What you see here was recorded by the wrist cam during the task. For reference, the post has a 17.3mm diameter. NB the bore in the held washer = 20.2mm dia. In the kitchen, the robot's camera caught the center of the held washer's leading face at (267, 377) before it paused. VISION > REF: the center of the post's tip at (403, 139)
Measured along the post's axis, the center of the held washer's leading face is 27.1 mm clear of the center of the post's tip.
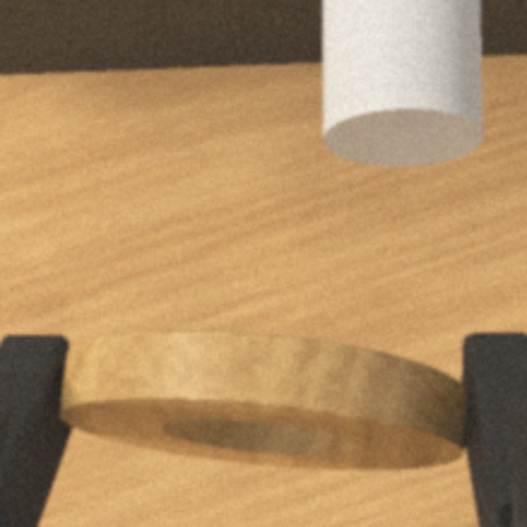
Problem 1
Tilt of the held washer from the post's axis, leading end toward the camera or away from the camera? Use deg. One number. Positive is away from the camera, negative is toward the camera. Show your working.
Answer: If it were straight, the held washer would be seen about 79° from end-on
It's seen about 79° from end-on
Its tail end leans 79 - 79 = 0°
Answer: 0
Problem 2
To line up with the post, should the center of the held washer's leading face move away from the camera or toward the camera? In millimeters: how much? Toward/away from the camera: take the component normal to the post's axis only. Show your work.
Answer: Leading end at (267, 377), post at (403, 139)
Gap along the axis ≈ 27.1 mm
Pushed straight on, it lands at (270, 127)
Its miss has a component of 12.7 px toward the camera
Scale that way ≈ 3.45 px/mm
Offset = 12.7 / 3.45 = 3.7 mm
Answer: Away, 3.7 mm
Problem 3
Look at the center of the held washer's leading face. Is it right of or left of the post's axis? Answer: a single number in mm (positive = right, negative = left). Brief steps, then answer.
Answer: Leading end at (267, 377), post at (403, 139)
Gap along the axis ≈ 27.1 mm
Pushed straight on, it lands at (270, 127)
Its miss has a component of 132.5 px left
Scale that way ≈ 9.31 px/mm
Offset = 132.5 / 9.31 = 14.2 mm
Answer: -14.2
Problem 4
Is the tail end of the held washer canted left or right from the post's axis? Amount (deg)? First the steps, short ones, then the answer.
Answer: Leading end at (267, 377)
10 mm back along its center line: (258, 475)
If it were straight, that would be at (266, 475)
The difference has a component of 8.7 px left
At about 9.98 px/mm, that's 8.7 / 9.98 = 0.9 mm
Its tail end leans asin(0.9 / 10) = 5° that way, so its leading end points right
Answer: Left, 5 degrees
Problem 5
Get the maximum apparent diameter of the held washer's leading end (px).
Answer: 400 px
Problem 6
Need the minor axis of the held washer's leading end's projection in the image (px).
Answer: 78 px
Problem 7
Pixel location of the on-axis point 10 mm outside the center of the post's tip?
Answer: (404, 227)
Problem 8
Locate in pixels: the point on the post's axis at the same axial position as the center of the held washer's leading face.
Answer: (406, 384)
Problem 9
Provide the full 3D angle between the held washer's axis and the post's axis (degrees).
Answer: 5 degrees
